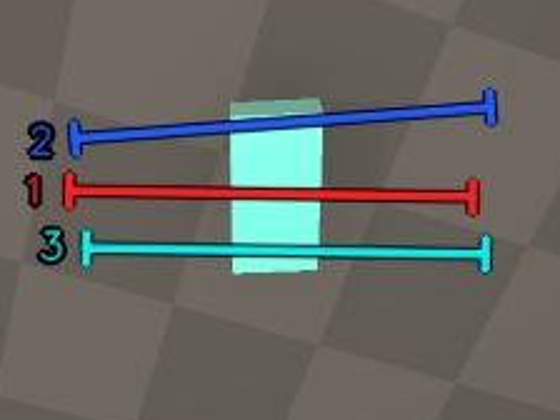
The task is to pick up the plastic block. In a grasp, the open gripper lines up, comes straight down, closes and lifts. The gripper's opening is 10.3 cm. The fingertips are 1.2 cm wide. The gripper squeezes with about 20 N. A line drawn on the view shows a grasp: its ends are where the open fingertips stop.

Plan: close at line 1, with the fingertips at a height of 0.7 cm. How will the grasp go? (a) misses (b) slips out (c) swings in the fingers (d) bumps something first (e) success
e
